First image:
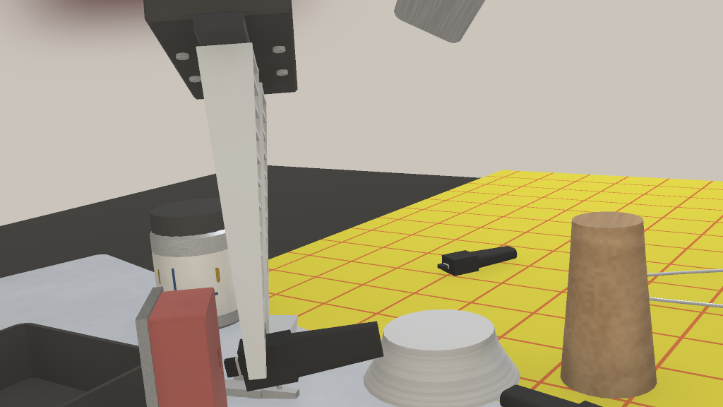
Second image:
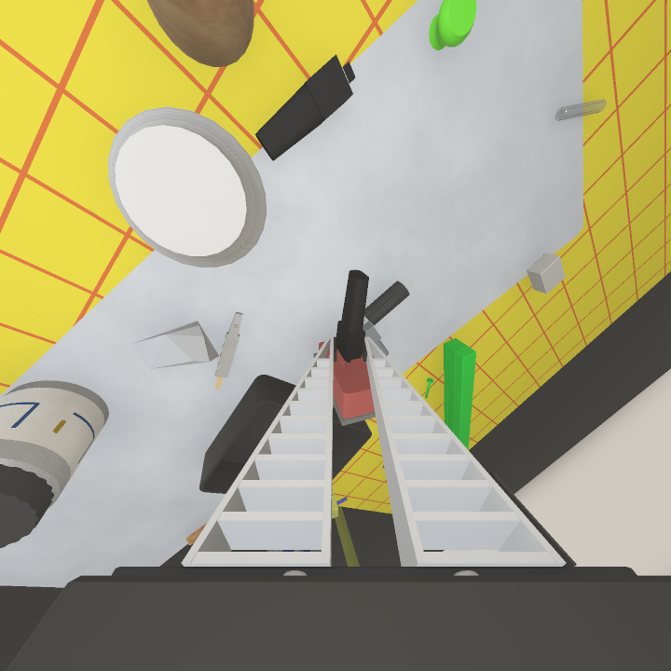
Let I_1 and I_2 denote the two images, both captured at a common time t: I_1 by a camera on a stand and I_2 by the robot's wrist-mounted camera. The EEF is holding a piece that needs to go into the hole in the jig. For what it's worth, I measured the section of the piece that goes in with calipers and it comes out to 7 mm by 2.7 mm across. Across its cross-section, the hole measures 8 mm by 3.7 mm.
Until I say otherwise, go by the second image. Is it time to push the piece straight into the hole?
No. Tilt the piece's back end 5 degrees left and 5 degrees farther from the camera, pivoting on its tip. Turn it 4 degrees clockwise, as seen from its back end. Shift the piece 1.7 mm left and 3.6 mm closer to the camera. Then push it straight in.
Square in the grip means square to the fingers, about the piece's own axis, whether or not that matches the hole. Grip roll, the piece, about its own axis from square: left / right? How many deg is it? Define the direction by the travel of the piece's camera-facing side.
right, 21 degrees
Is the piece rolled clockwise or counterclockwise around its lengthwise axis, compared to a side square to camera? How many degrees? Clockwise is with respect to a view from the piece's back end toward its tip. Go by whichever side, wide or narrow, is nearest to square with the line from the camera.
Can't tell exactly from this view: probably between 3 degrees clockwise and 36 degrees counterclockwise. I'd look again from closer, or from another side.
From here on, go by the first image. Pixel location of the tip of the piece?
(226, 368)
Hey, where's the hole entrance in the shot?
(219, 359)
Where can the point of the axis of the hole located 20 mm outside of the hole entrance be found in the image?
(270, 354)
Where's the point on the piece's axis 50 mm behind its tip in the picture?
(351, 344)
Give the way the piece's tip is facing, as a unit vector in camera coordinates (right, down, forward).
[-0.98, 0.19, 0.00]
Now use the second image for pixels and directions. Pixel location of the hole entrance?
(344, 365)
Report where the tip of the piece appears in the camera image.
(346, 359)
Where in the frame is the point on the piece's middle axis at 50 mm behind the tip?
(356, 293)
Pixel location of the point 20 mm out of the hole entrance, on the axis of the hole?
(344, 340)
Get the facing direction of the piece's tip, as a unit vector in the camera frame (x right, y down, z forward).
[-0.08, 0.82, 0.57]
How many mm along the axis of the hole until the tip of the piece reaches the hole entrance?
2.6 mm
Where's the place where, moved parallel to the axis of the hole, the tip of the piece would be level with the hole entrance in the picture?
(346, 362)
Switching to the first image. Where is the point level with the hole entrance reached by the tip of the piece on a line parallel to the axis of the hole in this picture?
(219, 369)
